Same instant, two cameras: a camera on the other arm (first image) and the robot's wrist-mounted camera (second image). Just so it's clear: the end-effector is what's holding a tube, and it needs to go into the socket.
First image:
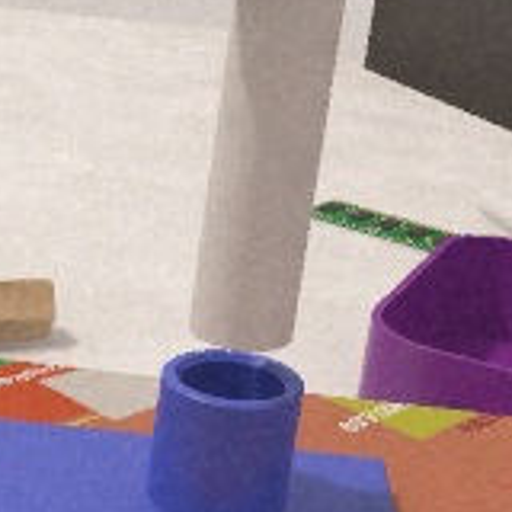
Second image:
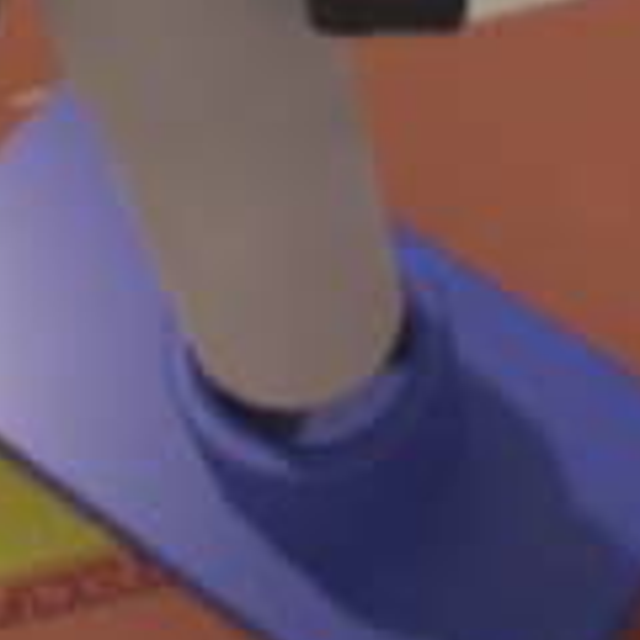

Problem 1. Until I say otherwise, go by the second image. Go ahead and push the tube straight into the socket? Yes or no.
Yes. It's lined up and straight, so guide it straight in.
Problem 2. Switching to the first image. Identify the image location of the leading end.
(240, 331)
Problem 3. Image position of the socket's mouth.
(234, 375)
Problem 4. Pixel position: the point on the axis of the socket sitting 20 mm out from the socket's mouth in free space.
(254, 239)
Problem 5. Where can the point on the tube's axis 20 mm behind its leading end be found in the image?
(261, 193)
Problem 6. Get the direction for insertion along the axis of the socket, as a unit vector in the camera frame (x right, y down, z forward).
[-0.16, 0.97, 0.19]
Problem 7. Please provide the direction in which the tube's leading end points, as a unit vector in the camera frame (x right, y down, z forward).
[-0.16, 0.97, 0.19]
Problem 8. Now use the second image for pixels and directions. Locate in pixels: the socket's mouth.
(306, 340)
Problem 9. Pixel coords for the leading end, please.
(293, 306)
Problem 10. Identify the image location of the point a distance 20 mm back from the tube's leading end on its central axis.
(252, 182)
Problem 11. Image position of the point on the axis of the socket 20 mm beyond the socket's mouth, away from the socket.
(268, 225)
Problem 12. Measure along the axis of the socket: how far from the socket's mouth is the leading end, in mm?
6.6 mm
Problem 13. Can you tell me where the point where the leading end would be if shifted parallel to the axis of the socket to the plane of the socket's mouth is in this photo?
(305, 341)
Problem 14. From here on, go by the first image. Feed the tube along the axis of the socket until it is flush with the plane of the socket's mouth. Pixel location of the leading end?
(234, 375)
